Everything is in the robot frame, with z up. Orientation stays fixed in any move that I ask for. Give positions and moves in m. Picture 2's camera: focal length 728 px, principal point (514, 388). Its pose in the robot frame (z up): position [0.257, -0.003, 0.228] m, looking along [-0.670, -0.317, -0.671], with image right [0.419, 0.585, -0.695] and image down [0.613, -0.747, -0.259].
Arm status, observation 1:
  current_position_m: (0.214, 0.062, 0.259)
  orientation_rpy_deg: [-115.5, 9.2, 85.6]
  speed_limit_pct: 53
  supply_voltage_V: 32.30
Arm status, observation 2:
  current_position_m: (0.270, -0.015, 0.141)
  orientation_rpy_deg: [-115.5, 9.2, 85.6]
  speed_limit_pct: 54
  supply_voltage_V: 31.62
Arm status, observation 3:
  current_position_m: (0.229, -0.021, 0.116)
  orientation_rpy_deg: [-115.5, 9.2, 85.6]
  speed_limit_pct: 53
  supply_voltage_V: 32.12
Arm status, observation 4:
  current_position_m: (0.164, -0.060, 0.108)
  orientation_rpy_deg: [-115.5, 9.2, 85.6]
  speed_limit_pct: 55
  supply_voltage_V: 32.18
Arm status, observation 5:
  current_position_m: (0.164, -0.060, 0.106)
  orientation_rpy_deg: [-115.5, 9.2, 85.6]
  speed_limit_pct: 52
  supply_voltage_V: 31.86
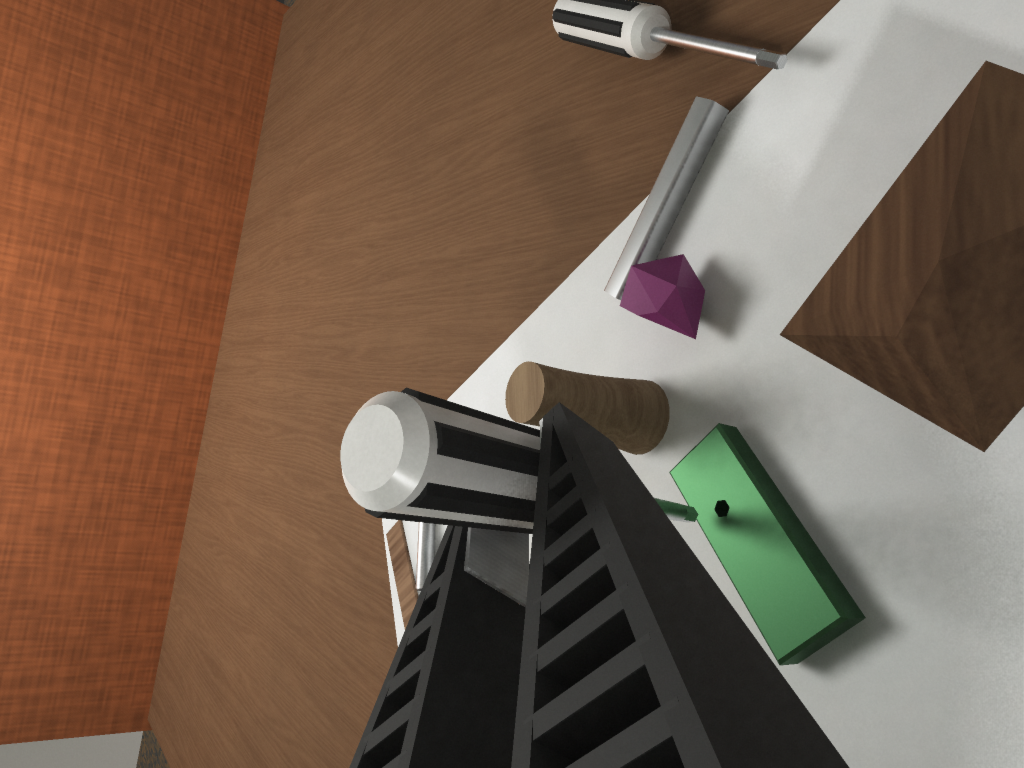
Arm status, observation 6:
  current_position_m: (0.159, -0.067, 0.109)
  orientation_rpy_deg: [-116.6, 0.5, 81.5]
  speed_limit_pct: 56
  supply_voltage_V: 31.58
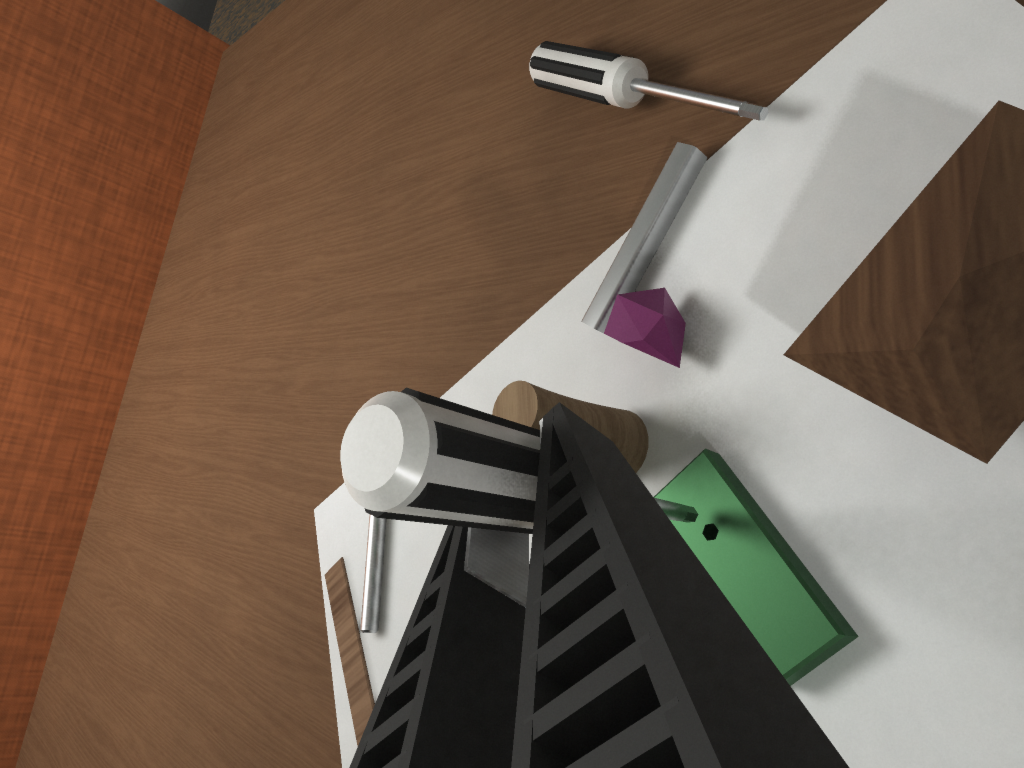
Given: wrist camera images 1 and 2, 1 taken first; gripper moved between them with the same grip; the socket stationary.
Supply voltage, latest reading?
31.58 V
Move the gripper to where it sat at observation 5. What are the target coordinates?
(0.164, -0.060, 0.106)
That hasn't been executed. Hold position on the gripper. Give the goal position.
(0.159, -0.067, 0.109)
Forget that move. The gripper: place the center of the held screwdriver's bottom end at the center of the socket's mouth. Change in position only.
(0.006, -0.001, -0.006)
